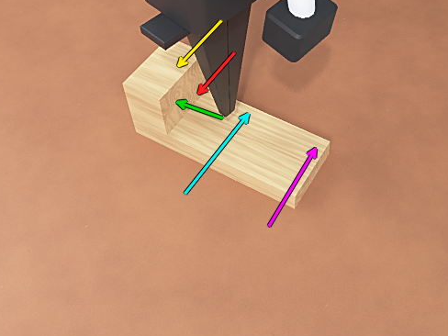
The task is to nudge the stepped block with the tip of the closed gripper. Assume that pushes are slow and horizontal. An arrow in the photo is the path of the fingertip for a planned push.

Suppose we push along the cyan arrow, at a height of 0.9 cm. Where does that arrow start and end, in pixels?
From (185, 192) to (247, 114)

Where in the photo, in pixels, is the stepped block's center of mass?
(208, 118)

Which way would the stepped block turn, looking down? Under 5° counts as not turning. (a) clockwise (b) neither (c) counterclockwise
c
